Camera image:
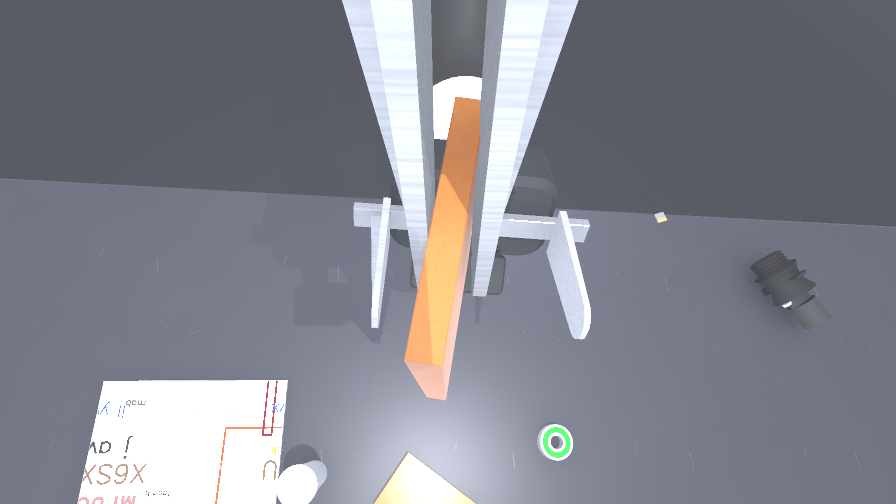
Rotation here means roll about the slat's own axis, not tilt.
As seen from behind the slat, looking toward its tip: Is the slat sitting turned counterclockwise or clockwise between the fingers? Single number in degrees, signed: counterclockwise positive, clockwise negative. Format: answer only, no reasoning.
-8
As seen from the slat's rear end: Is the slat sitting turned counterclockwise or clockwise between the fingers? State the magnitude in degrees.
8 deg clockwise
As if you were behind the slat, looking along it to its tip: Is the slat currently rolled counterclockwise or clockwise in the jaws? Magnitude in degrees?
8 deg clockwise
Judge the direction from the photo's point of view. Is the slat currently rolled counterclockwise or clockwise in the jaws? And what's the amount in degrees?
8 deg clockwise
